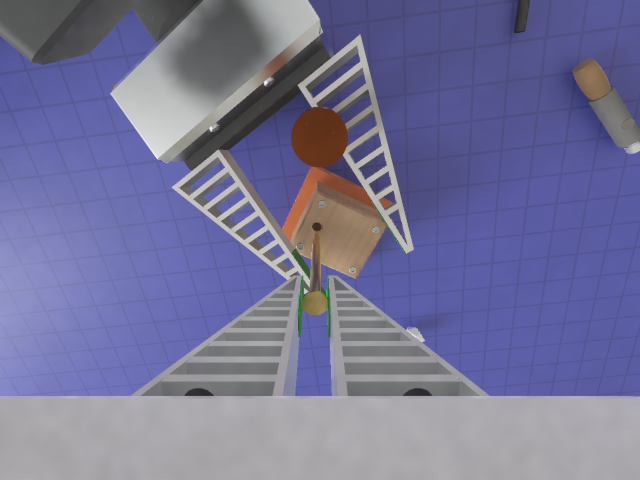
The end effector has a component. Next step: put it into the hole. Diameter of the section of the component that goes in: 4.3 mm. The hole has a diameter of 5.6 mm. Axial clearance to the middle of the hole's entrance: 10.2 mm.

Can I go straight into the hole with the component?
Yes. It's lined up and straight, so guide it straight in.
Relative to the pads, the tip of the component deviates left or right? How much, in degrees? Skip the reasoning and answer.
0°
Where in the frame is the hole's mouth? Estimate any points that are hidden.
(316, 227)
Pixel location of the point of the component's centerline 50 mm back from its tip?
(315, 274)
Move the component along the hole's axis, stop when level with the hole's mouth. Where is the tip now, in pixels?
(316, 227)
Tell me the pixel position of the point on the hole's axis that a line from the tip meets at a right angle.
(316, 233)
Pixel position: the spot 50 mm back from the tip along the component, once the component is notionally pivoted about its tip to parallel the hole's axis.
(315, 274)
